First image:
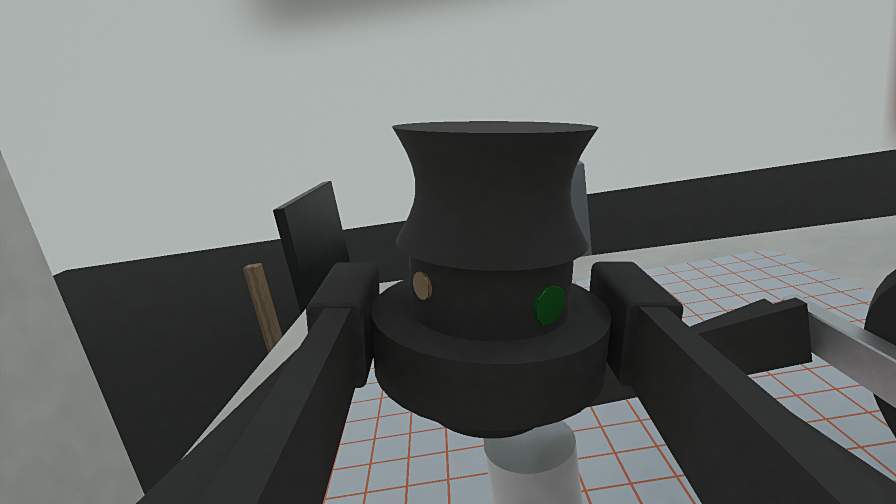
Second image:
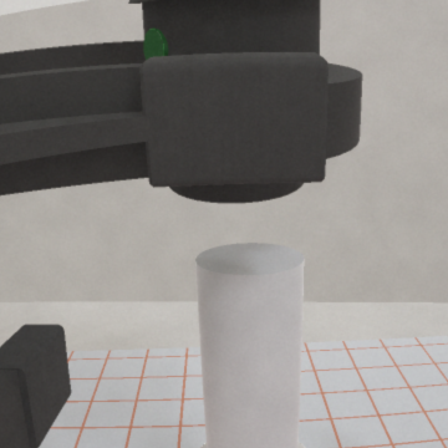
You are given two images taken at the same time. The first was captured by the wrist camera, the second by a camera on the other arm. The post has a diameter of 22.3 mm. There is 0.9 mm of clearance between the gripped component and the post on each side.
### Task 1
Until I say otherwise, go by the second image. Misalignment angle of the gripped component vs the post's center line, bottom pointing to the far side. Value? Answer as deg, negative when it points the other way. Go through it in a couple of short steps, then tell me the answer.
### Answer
If it were straight, the gripped component would be seen about 81° from end-on
It's seen about 72° from end-on
Its top leans 81 - 72 = 9° to the near side, so its bottom points to the far side
Answer: 9

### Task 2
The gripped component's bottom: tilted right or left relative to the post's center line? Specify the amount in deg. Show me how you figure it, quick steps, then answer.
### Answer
Bottom at (236, 180)
30 mm back along its center line: (232, 38)
If it were straight, that would be at (232, 39)
The difference has a component of 0.1 px left
At about 5.02 px/mm, that's 0.1 / 5.02 = 0.0 mm
Its top leans asin(0.0 / 30) = 0° that way
Answer: 0 deg

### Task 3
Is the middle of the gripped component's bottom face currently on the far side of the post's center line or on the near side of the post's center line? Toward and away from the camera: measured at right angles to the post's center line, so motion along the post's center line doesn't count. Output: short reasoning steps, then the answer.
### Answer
The second image: bottom at (236, 180), post at (249, 257)
The first image: bottom at (486, 399), post at (528, 440)
Let g be the gap along the axis, d the offset away from the second image's camera, and s the offset to the right in the second image
s ≈ -2.4 mm
In the second image it looks 16.6 mm out along the axis: 0.96 g + 0.3 d = 16.6
In the first image it looks -8.3 mm across the axis (right is positive): -1.0 d - 0.05 s = -8.3
Solving: g = 14.7 mm, d = 8.4 mm
Answer: far side

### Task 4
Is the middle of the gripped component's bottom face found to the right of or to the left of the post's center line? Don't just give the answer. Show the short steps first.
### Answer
Bottom at (236, 180), post at (249, 257)
Gap along the axis ≈ 14.8 mm
Pushed straight on, it lands at (238, 246)
Its miss has a component of 11.4 px left
Scale that way ≈ 4.72 px/mm
Offset = 11.4 / 4.72 = 2.4 mm
Answer: left

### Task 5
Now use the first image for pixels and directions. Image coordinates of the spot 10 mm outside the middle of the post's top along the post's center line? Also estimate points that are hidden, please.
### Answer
(524, 405)

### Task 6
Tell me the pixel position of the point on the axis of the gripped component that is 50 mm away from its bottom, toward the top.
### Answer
(492, 183)

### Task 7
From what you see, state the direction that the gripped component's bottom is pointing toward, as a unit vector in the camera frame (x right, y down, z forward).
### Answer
[0.00, 0.96, 0.30]

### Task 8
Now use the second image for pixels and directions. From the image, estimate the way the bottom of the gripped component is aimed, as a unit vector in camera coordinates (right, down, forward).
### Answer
[0.03, 0.84, 0.54]

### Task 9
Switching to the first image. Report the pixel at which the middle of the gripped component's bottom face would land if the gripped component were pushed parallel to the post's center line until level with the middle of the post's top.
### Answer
(495, 451)
